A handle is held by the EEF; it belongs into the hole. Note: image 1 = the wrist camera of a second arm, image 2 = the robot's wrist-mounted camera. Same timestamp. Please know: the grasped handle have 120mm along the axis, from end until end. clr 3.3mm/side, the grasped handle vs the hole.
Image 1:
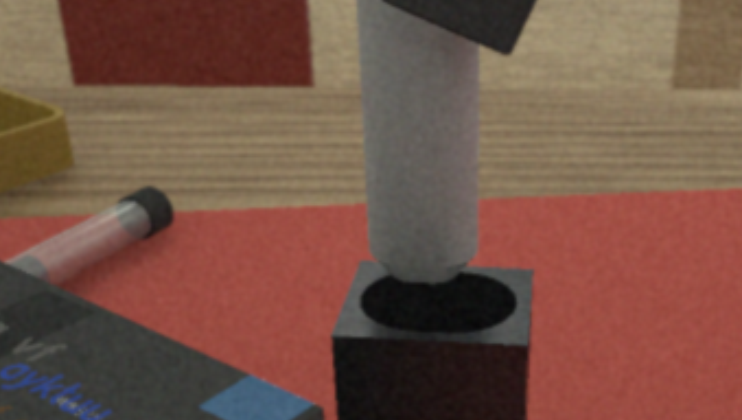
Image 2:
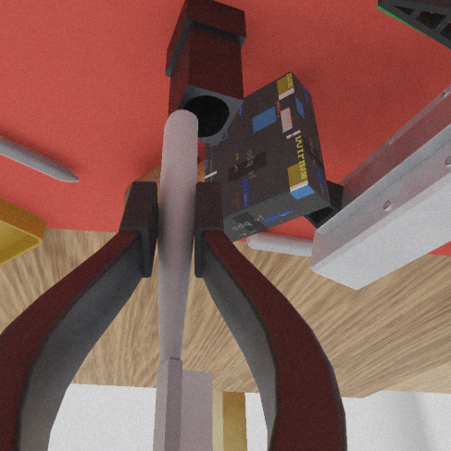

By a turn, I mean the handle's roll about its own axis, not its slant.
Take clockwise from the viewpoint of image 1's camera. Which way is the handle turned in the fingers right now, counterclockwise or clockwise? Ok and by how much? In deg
clockwise, 20°
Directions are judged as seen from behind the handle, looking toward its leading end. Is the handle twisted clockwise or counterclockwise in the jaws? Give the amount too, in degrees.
clockwise, 20°
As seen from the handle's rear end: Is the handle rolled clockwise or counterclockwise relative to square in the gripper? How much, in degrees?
clockwise, 20°
